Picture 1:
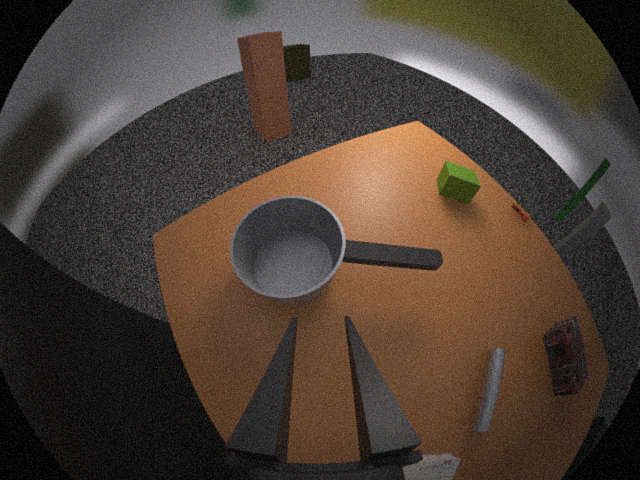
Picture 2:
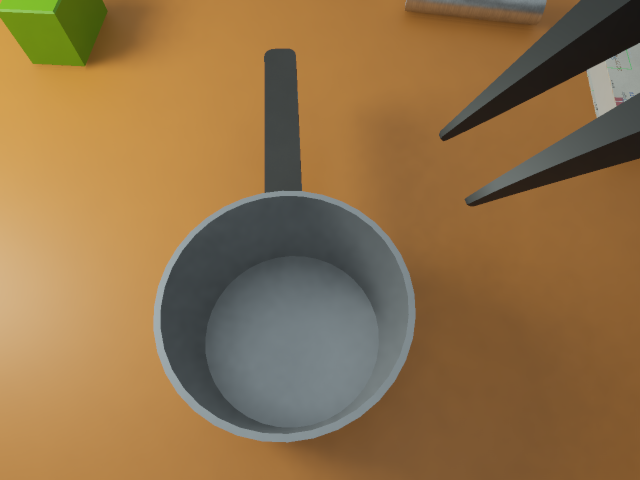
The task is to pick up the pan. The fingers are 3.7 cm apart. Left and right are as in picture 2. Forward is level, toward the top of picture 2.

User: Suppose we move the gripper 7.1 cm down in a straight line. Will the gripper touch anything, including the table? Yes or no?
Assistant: No
